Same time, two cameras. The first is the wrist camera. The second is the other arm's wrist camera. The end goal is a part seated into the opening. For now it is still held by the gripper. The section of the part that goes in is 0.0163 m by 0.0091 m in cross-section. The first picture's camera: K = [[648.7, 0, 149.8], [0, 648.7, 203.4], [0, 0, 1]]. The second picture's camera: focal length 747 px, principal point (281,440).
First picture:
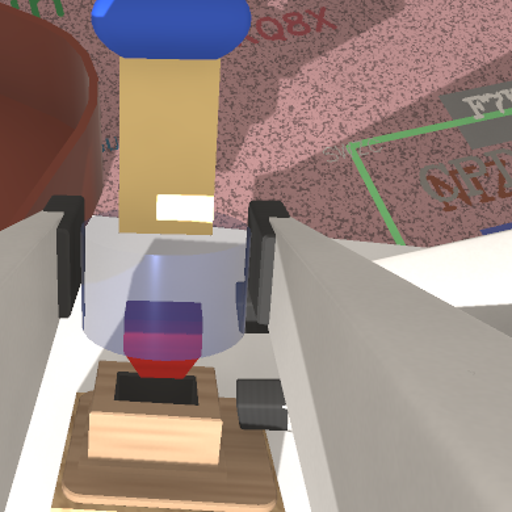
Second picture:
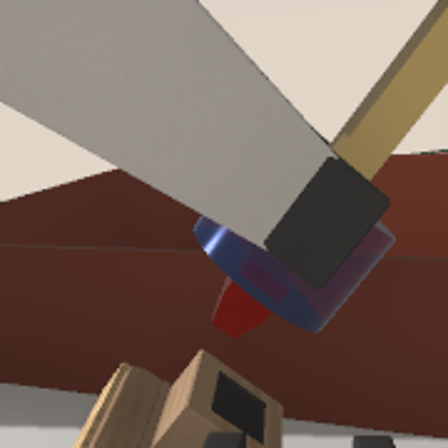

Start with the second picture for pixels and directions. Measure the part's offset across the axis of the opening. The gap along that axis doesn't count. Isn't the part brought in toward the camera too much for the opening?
Yes
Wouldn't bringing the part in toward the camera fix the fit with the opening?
No
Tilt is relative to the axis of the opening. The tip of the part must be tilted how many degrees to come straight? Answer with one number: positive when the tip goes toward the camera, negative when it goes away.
-2.3°
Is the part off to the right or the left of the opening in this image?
The left
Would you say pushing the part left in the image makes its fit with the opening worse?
Yes
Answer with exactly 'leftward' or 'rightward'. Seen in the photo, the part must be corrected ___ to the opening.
rightward
